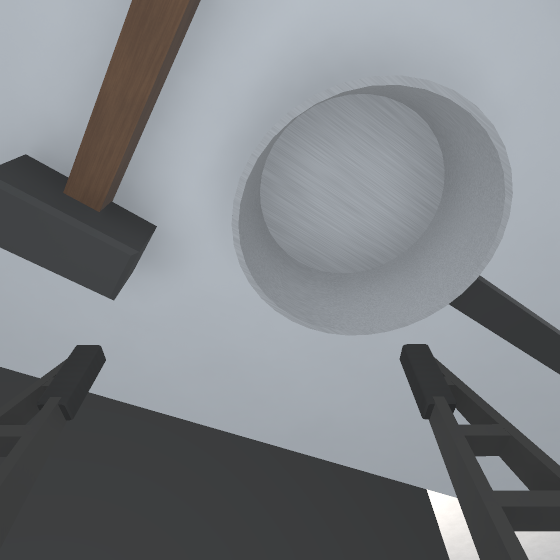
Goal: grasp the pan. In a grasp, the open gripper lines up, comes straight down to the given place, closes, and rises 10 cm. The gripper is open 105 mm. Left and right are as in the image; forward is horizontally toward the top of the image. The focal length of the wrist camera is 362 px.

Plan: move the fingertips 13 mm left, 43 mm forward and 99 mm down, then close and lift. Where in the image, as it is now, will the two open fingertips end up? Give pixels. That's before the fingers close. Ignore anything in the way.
(136, 158) and (337, 158)

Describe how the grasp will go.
It swings in the fingers, since they grip too far from its center of mass.
